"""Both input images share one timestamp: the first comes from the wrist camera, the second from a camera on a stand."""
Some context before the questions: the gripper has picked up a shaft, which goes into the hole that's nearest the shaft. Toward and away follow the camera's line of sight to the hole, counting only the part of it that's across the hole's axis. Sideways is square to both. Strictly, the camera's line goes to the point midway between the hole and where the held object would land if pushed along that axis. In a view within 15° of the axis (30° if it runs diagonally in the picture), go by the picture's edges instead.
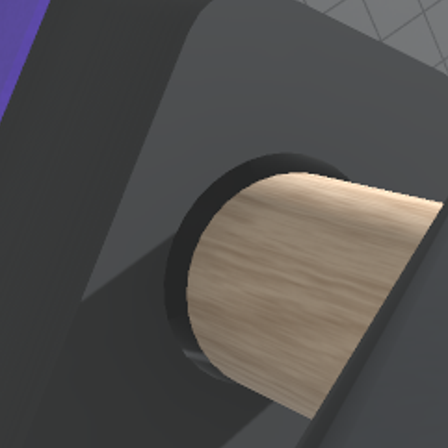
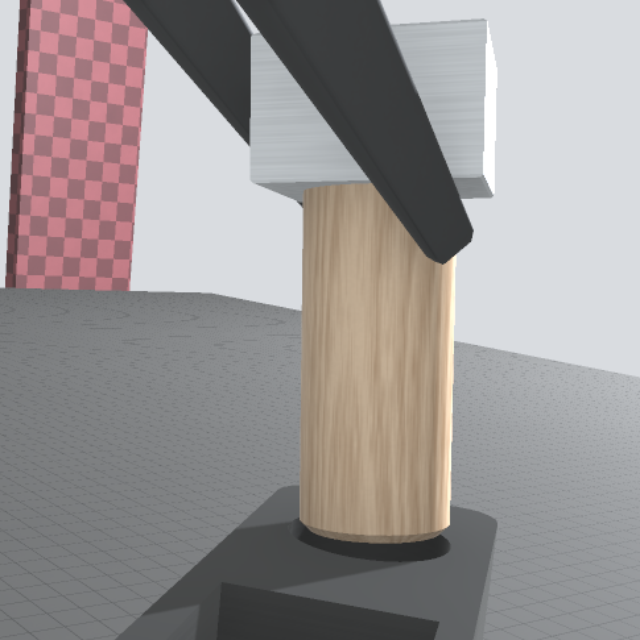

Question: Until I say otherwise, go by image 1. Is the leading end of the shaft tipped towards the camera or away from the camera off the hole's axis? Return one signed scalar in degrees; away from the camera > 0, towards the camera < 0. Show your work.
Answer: Leading end at x=285, y=280
10 mm back along its center line: x=325, y=294
If it were straight, that would be at x=330, y=301
The difference has a component of 7.0 px towards the camera
At about 6.67 px/mm, that's 7.0 / 6.67 = 1.0 mm
Its rear end leans asin(1.0 / 10) = 6° that way, so its leading end points away from the camera
Final answer: +6

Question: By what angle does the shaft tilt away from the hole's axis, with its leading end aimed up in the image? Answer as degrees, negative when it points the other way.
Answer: -3
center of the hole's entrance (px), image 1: x=275, y=270
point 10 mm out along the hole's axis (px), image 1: x=319, y=290
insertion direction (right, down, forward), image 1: [-0.69, -0.20, 0.70]
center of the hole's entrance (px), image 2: x=368, y=535
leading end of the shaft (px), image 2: x=373, y=529
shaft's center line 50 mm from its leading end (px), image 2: x=378, y=257
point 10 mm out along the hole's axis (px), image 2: x=374, y=483
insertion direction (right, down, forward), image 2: [-0.08, 0.98, 0.16]
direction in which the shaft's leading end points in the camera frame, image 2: [-0.01, 1.00, 0.08]
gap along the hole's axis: 1.5 mm
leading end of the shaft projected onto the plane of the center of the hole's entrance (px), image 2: x=372, y=537
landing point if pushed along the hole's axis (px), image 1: x=278, y=277

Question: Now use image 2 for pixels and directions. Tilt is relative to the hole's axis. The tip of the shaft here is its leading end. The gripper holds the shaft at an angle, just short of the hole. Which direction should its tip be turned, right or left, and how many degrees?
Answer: Left, 5 degrees

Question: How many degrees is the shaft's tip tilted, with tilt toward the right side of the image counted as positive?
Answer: 5°
